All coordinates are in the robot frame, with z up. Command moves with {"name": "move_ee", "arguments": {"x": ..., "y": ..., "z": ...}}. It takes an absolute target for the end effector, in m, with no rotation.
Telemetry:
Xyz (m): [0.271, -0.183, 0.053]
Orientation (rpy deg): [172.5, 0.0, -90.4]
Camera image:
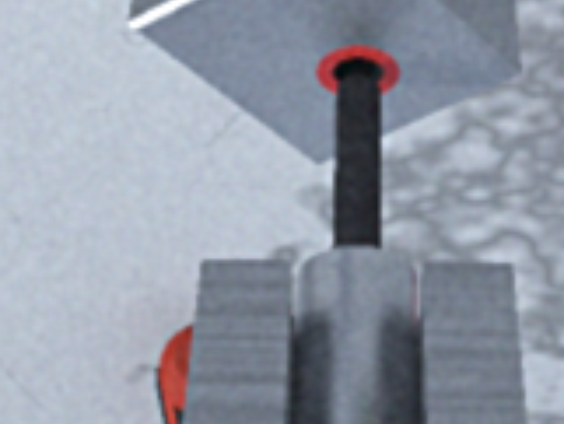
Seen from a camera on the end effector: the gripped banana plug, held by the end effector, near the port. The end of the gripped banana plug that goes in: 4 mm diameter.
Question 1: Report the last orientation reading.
[172.5, 0.0, -90.4]

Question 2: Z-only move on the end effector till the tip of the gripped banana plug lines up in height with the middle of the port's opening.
{"name": "move_ee", "arguments": {"x": 0.271, "y": -0.183, "z": 0.052}}

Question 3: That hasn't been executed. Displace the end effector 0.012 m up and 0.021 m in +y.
{"name": "move_ee", "arguments": {"x": 0.271, "y": -0.162, "z": 0.065}}
